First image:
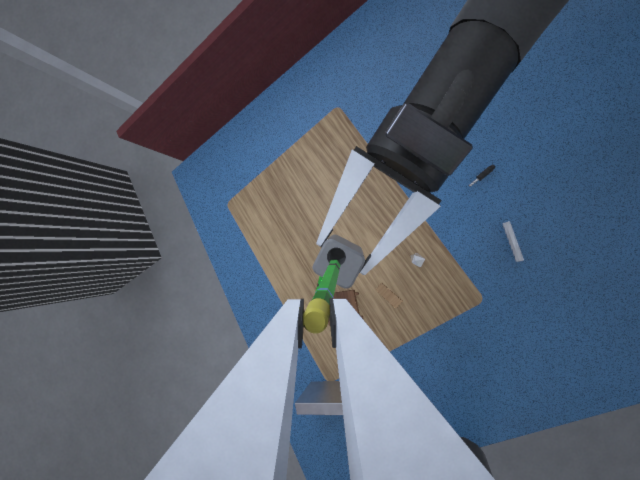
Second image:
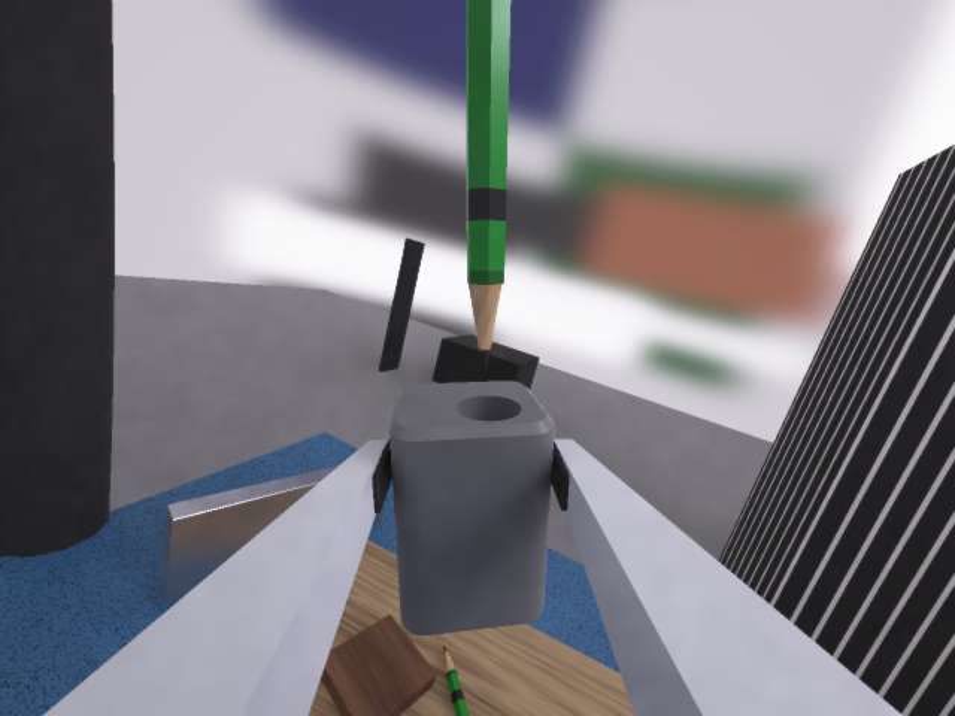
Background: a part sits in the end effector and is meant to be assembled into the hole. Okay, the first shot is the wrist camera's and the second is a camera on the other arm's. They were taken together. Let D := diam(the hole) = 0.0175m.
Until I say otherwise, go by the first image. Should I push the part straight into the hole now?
Yes. It's lined up and straight, so guide it straight in.
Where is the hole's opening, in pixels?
(336, 256)
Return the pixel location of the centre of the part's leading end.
(336, 260)
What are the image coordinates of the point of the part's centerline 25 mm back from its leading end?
(334, 266)
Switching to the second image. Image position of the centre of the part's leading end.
(484, 369)
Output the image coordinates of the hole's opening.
(488, 407)
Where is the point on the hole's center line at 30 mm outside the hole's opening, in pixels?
(490, 294)
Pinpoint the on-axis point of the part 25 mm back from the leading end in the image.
(485, 271)
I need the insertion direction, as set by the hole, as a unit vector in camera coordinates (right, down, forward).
[0.00, 0.97, 0.26]
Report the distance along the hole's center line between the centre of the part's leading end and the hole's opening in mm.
10 mm
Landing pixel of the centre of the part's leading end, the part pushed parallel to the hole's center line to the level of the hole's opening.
(484, 405)
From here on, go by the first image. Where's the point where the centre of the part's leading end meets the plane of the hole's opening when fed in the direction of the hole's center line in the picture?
(336, 258)
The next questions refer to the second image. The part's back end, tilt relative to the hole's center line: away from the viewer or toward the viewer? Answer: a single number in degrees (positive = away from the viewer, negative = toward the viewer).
0
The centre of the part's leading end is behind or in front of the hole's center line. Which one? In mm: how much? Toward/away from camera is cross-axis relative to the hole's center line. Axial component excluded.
behind, 1 mm
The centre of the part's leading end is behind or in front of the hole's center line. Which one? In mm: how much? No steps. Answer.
behind, 1 mm
